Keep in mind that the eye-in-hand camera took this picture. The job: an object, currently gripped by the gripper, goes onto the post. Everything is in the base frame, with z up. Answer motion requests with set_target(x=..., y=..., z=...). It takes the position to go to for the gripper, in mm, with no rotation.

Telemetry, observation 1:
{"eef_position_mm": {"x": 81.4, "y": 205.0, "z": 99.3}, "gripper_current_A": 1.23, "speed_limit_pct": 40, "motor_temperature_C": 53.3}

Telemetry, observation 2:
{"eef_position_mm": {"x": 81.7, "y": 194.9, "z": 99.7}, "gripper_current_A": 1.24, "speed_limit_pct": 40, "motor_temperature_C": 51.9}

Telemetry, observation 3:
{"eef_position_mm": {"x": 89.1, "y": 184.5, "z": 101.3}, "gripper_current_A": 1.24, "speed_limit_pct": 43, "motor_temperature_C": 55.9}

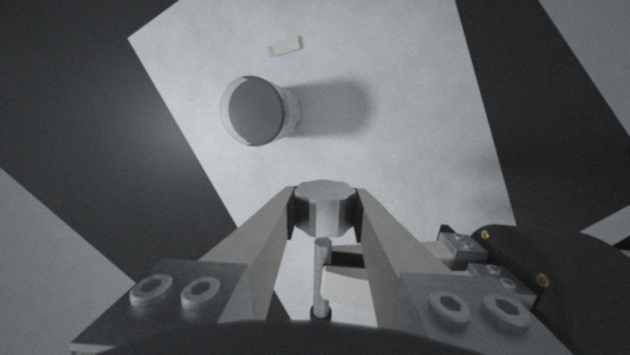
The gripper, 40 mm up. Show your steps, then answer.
Now at {"x": 89.1, "y": 184.5, "z": 101.3}
Move by {"x": 0.0, "y": 0.0, "z": 40.0}
x: 89.1 + 0.0 = 89.1
y: 184.5 + 0.0 = 184.5
z: 101.3 + 40.0 = 141.3
Final answer: set_target(x=89.1, y=184.5, z=141.3)
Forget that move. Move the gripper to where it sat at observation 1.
set_target(x=81.4, y=205.0, z=99.3)
